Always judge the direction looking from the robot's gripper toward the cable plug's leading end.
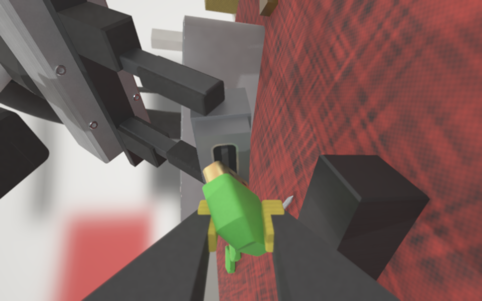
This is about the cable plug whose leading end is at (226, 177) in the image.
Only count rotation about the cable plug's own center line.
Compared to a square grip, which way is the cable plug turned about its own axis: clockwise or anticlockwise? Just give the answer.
Anticlockwise
